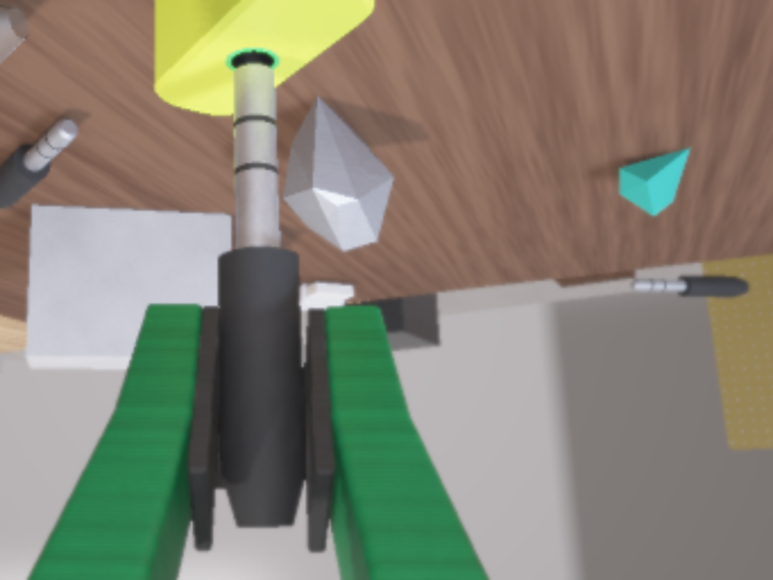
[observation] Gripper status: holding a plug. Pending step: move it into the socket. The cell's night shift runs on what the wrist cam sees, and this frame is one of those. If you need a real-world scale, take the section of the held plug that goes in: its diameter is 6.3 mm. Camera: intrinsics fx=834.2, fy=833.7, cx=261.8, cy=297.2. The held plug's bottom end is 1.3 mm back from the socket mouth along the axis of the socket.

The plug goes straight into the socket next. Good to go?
Yes. It's lined up and straight, so slide it straight in.
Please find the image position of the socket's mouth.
[252, 61]
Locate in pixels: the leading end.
[253, 69]
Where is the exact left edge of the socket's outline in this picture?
[230, 61]
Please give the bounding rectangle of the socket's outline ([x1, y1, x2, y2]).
[230, 50, 274, 72]
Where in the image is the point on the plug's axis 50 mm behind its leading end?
[261, 396]
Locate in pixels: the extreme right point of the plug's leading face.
[267, 68]
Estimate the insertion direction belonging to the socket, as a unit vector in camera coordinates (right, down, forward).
[-0.02, -0.97, 0.22]
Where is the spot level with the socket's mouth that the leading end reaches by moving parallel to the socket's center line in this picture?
[253, 61]
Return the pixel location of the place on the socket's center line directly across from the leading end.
[252, 68]
